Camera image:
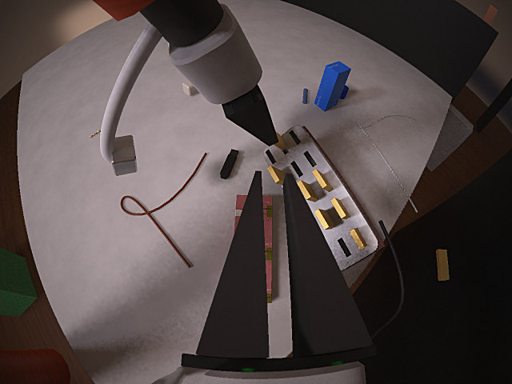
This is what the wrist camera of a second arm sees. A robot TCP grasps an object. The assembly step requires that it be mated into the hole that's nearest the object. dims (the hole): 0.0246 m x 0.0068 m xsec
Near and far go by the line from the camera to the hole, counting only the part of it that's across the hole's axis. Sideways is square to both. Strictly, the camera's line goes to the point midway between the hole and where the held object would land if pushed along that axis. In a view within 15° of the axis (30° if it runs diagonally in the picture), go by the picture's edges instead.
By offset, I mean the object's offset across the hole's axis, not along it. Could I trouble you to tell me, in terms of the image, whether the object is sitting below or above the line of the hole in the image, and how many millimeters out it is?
Above, 4.4 mm
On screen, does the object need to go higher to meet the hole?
No
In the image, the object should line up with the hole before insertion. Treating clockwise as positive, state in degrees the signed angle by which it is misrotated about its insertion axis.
+8.8°
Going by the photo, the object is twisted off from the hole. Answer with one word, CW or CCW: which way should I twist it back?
CCW
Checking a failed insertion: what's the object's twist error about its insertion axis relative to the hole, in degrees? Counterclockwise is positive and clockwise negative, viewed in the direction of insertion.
-8.8°
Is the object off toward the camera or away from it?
away
